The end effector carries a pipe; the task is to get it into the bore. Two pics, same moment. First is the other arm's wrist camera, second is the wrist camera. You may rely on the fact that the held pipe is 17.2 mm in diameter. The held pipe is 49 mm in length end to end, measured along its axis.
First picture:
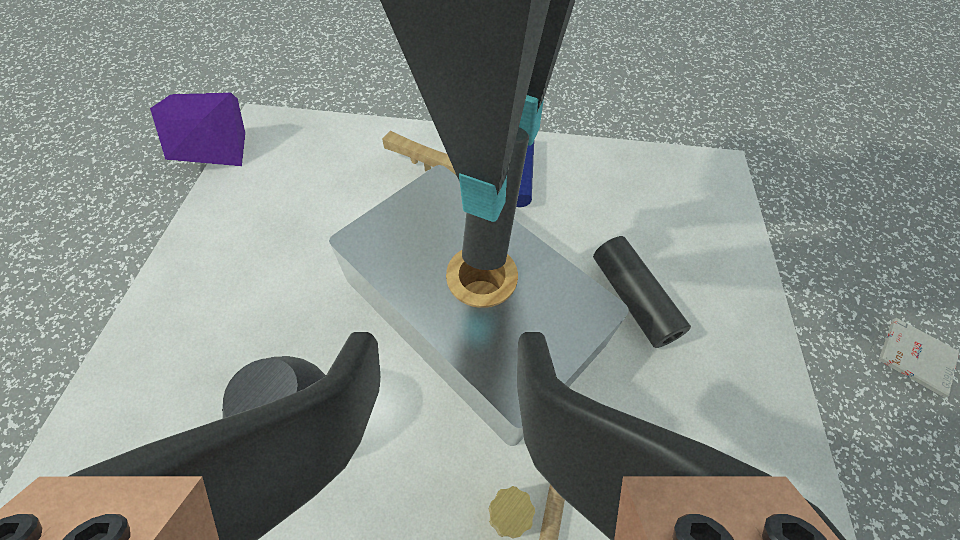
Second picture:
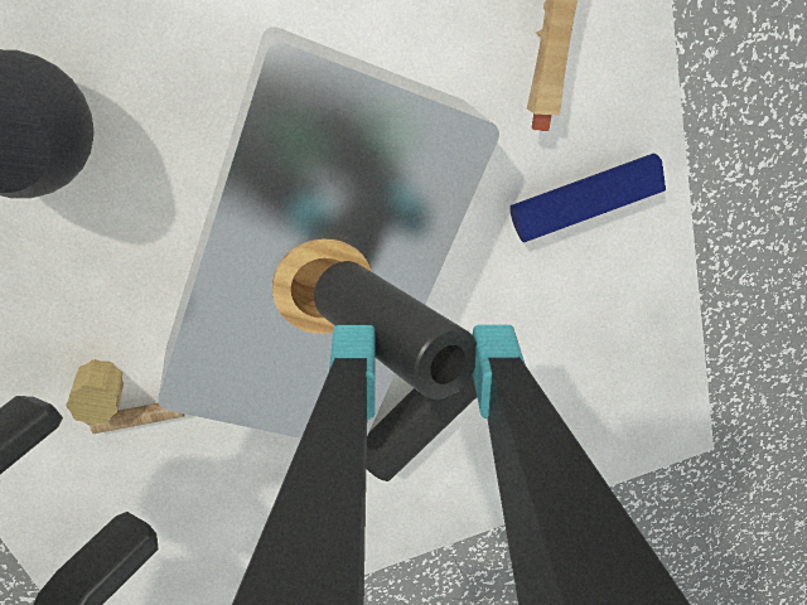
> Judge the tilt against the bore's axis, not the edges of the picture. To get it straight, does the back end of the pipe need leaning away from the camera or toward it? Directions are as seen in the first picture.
Toward the camera

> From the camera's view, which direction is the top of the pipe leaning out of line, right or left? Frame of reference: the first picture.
Right

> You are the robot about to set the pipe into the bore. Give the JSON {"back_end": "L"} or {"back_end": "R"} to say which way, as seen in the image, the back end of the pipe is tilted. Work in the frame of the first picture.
{"back_end": "R"}

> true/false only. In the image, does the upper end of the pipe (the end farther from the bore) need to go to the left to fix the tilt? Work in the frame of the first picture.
true

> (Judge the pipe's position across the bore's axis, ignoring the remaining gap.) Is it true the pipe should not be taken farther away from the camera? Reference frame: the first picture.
Yes

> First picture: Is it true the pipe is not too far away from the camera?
No
